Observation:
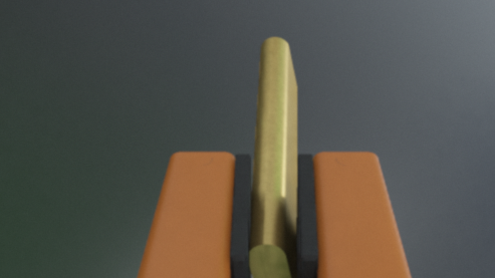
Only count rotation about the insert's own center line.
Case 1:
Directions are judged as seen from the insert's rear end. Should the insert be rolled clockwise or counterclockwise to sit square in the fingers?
clockwise
